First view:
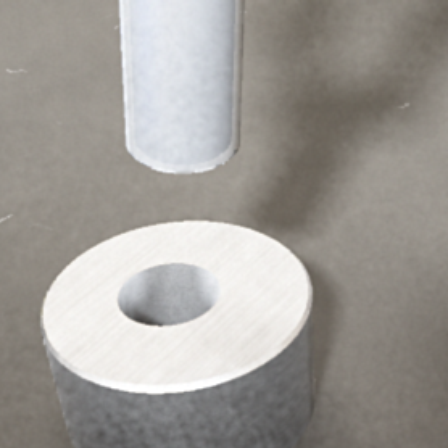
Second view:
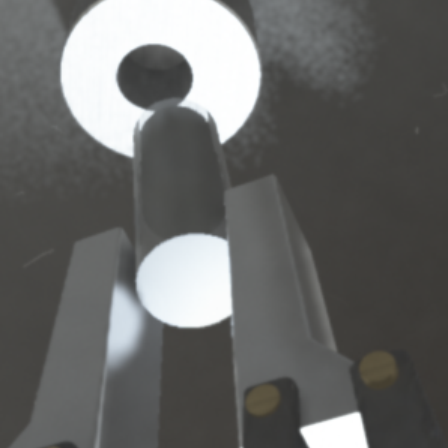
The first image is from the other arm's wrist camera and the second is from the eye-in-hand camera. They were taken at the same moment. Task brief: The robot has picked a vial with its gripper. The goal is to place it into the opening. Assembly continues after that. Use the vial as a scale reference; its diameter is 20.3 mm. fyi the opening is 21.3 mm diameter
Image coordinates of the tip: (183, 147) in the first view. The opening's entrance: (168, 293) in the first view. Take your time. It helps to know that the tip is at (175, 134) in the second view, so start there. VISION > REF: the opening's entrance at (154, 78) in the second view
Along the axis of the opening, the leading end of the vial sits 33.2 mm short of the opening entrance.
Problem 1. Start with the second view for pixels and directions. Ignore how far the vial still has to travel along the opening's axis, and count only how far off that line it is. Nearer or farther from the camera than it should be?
nearer
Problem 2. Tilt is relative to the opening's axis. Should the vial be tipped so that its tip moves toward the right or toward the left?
Its tip should move toward the right.
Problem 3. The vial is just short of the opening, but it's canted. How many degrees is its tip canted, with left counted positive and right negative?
+4.2°
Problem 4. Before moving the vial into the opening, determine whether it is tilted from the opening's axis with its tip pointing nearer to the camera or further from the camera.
further
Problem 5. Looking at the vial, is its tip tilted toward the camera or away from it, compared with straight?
away
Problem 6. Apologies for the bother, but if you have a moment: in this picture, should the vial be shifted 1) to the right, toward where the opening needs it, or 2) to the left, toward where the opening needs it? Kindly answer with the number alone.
2
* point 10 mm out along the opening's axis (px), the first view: (162, 253)
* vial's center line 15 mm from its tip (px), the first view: (182, 67)
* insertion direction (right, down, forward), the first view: [0.12, 0.73, 0.67]
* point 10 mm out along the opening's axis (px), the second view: (153, 96)
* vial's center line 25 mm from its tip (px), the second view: (182, 191)
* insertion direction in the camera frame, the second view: [0.00, -0.48, 0.88]
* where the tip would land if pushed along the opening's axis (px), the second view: (177, 69)
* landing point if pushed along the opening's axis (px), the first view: (201, 294)
